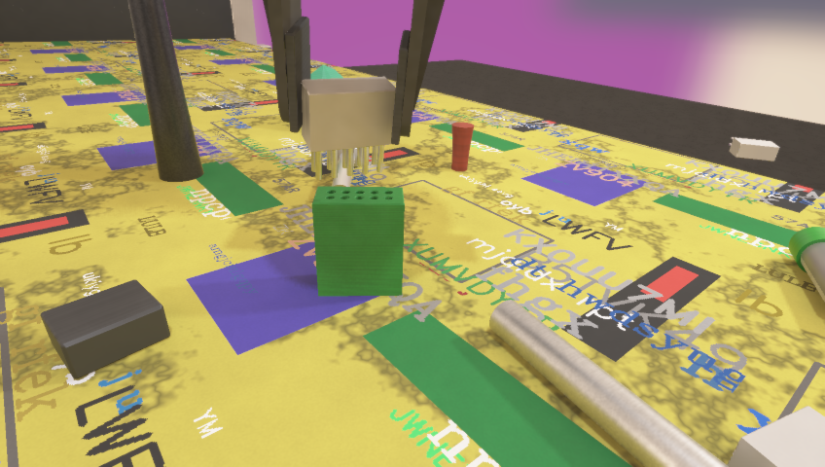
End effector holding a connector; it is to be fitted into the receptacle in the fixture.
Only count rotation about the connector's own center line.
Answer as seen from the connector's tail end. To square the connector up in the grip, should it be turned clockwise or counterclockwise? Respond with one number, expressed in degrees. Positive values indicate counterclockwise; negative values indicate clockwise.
-26

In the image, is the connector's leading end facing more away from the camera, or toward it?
Away

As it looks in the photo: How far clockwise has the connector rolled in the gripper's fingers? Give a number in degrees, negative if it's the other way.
-26
